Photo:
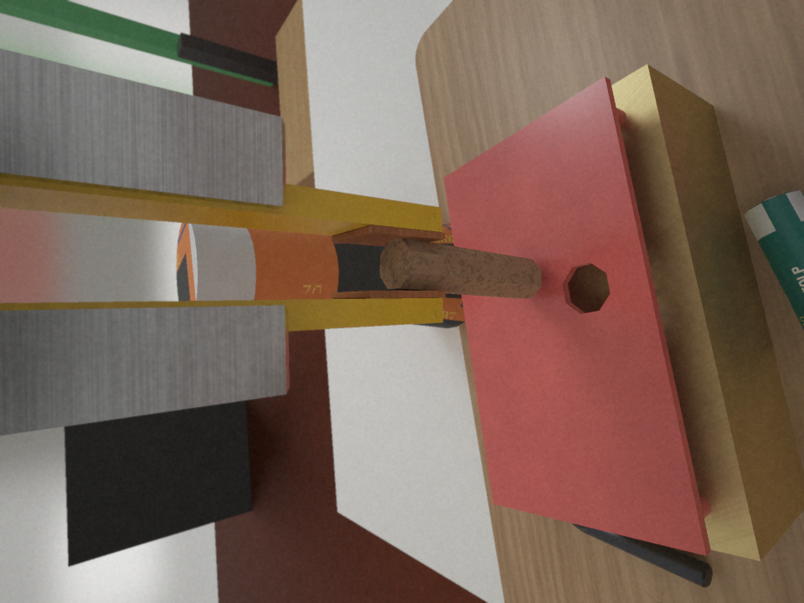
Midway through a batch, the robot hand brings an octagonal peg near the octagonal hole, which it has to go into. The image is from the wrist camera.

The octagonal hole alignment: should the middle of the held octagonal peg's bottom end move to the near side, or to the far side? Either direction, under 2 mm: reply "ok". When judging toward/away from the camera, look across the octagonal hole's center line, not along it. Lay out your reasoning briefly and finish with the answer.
Leading end at [524, 279], octagonal hole at [585, 288]
Gap along the axis ≈ 4.7 mm
Pushed straight in, it lands at [534, 279]
Its miss has a component of 50.7 px to the far side
Scale that way ≈ 3.02 px/mm
Offset = 50.7 / 3.02 = 16.8 mm
So: Near side
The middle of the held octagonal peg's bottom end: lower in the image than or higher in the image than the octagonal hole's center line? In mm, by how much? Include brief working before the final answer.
Leading end at [524, 279], octagonal hole at [585, 288]
Gap along the axis ≈ 4.7 mm
Pushed straight in, it lands at [534, 279]
Its miss has a component of 9.3 px toward the top of the picture
Scale that way ≈ 3.42 px/mm
Offset = 9.3 / 3.42 = 2.7 mm
So: 2.7 mm higher
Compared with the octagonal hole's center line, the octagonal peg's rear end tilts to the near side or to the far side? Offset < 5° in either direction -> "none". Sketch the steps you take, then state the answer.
Leading end at [524, 279]
30 mm back along its center line: [453, 270]
If it were straight, that would be at [451, 278]
The difference has a component of 1.6 px to the near side
At about 2.64 px/mm, that's 1.6 / 2.64 = 0.6 mm
Its rear end leans asin(0.6 / 30) = 1° that way, so its leading end points to the far side
So: none
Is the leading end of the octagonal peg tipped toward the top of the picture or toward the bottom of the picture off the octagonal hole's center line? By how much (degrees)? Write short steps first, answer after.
Leading end at [524, 279]
30 mm back along its center line: [453, 270]
If it were straight, that would be at [451, 278]
The difference has a component of 7.8 px toward the top of the picture
At about 3.85 px/mm, that's 7.8 / 3.85 = 2.0 mm
Its rear end leans asin(2.0 / 30) = 4° that way, so its leading end points toward the bottom of the picture
So: 4° down
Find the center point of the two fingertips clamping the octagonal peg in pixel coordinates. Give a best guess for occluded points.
[422, 267]
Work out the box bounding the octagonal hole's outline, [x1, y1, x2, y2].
[562, 263, 609, 313]
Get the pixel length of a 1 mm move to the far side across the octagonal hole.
3.4
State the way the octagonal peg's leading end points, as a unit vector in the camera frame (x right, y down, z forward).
[0.79, 0.04, 0.61]
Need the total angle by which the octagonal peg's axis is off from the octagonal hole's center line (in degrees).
4
